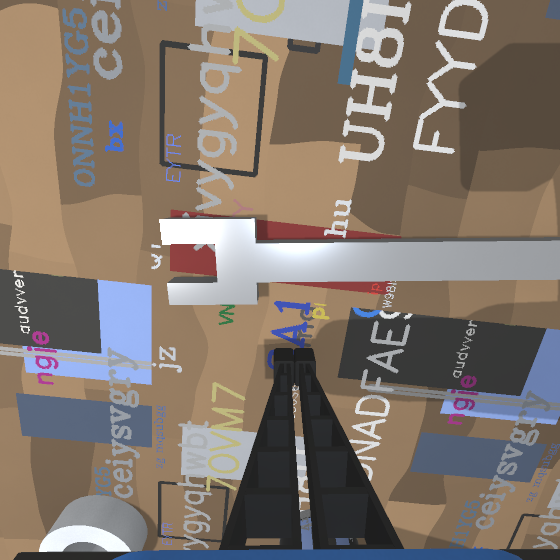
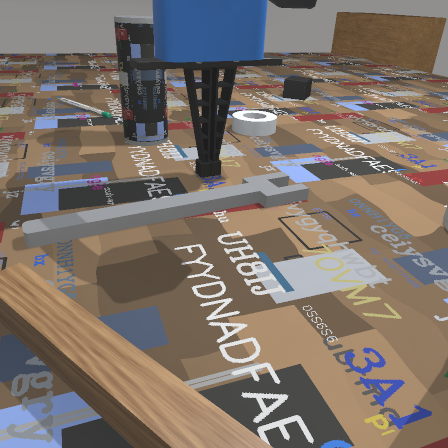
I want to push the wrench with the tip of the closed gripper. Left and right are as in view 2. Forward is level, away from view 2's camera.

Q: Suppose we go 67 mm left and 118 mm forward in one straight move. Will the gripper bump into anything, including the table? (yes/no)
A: yes
